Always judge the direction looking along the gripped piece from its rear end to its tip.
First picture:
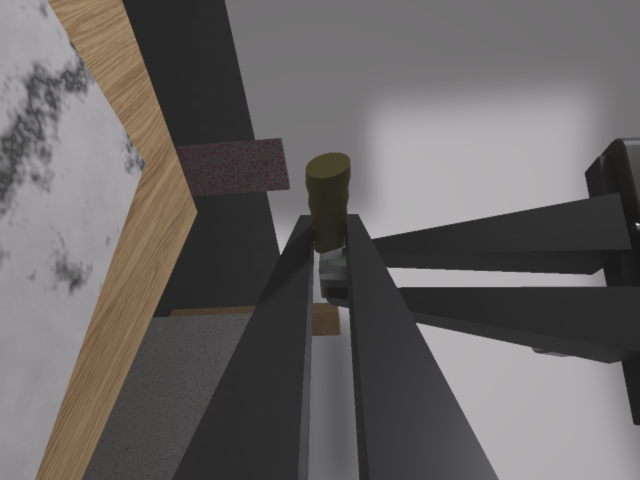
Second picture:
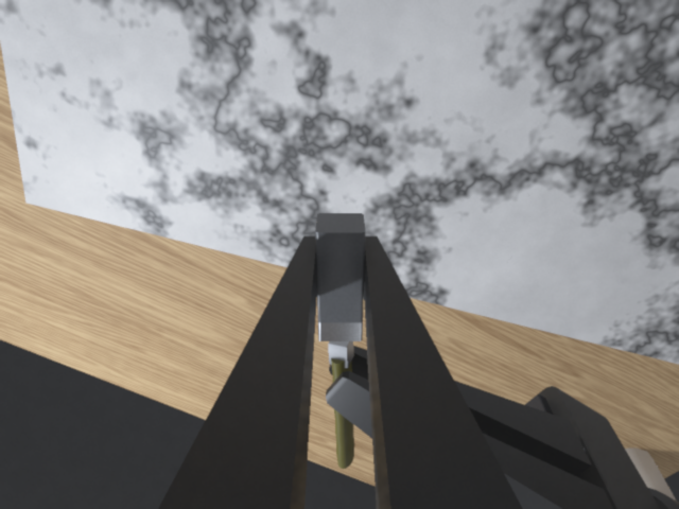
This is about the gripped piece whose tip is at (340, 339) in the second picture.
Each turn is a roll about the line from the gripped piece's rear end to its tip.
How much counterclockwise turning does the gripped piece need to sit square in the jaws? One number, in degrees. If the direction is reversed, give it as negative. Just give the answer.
-17
